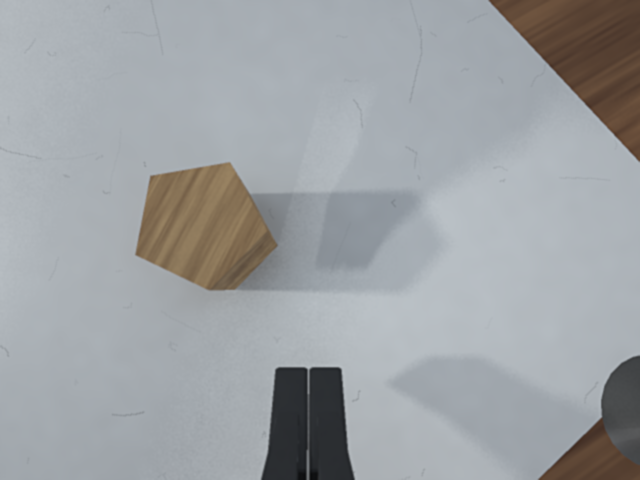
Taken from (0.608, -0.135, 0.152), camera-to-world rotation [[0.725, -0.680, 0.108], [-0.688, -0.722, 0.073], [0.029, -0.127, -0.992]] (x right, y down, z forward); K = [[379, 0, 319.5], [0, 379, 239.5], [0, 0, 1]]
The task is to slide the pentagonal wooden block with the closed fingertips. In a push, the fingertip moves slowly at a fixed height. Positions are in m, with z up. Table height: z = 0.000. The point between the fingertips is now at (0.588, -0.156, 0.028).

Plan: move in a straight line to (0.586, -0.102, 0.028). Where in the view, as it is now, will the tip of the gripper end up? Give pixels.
(190, 258)

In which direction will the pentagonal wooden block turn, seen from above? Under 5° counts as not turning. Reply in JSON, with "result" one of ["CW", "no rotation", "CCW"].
{"result": "CW"}
